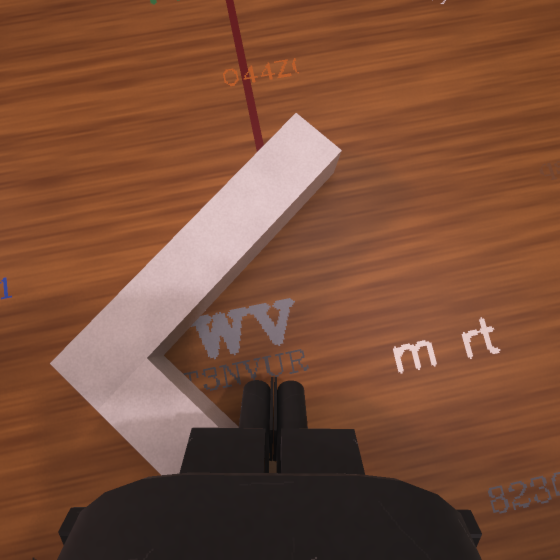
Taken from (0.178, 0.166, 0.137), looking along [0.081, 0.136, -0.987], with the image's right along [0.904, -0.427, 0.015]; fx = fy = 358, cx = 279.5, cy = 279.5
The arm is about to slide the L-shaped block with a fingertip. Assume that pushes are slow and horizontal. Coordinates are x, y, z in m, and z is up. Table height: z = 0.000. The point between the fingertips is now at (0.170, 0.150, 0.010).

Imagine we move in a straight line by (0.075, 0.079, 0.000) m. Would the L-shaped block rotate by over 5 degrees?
No

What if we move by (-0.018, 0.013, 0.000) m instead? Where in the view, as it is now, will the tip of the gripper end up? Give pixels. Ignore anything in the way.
(211, 379)

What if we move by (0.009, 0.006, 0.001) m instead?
(289, 364)

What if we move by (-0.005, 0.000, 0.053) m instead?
(249, 442)
